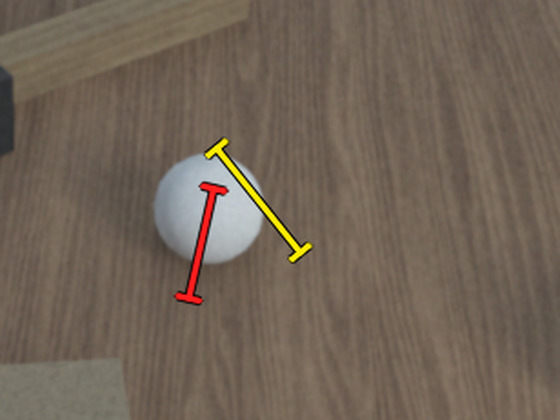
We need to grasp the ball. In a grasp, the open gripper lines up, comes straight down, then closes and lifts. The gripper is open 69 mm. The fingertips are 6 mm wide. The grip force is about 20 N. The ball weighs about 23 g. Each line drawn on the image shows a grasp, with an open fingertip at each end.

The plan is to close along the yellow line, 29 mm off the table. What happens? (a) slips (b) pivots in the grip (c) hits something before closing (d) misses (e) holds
a
